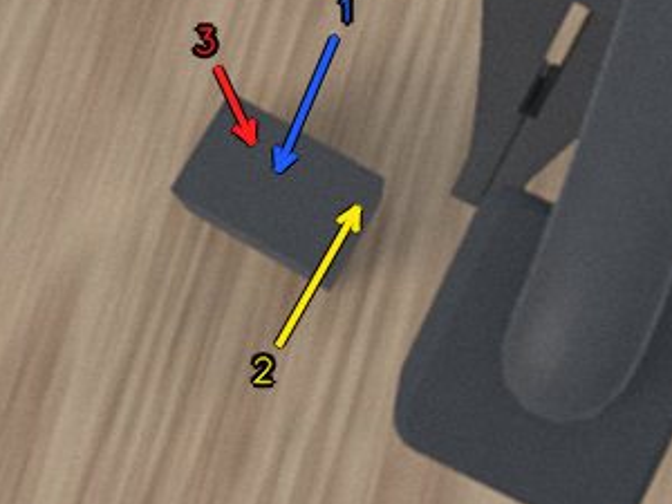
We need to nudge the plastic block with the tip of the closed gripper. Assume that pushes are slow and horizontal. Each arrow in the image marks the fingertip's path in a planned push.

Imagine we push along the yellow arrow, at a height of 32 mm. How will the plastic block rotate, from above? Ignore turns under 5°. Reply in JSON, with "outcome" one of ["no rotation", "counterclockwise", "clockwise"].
{"outcome": "counterclockwise"}
